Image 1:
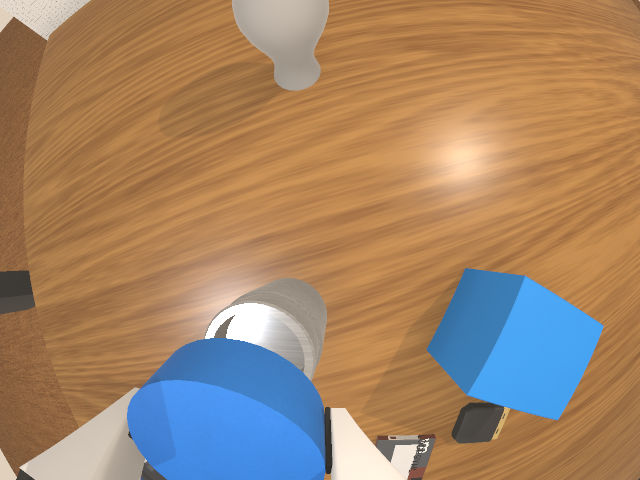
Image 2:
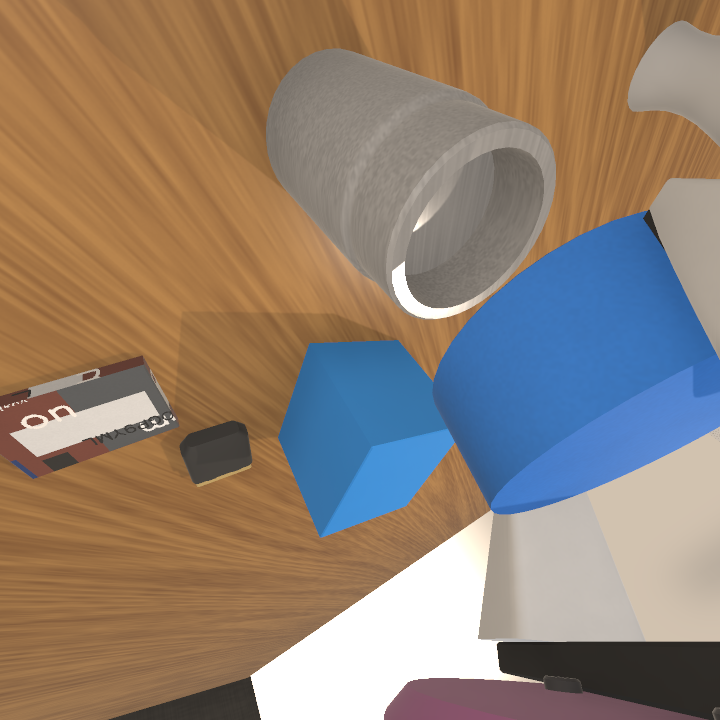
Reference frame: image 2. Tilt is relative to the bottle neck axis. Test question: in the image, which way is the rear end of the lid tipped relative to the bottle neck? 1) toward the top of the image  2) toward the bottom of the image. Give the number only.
2

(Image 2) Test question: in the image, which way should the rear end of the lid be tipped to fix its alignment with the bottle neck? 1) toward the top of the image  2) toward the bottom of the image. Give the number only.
1

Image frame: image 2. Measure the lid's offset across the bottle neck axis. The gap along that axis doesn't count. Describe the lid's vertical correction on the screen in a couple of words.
Move it up

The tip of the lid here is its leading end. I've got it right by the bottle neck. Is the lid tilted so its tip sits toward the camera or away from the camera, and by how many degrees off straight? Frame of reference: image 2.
Tip away from the camera, 5°

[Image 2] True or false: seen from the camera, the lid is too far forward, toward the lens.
True

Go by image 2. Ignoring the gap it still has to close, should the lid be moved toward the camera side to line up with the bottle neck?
No

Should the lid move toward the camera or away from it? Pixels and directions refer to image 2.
away
